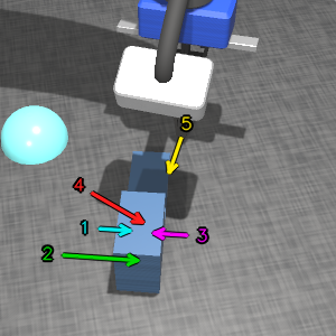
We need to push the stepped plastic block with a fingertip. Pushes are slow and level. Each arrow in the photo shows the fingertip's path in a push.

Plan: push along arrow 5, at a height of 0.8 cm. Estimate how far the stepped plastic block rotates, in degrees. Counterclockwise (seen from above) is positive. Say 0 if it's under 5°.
0
